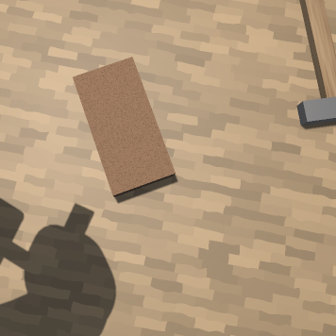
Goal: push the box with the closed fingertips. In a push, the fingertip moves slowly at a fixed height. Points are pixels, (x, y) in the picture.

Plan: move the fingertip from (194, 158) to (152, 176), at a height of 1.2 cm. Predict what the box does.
It slides, and turns clockwise by about 20° (seen from above).

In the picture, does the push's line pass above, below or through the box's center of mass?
Below it

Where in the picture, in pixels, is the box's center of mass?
(123, 126)
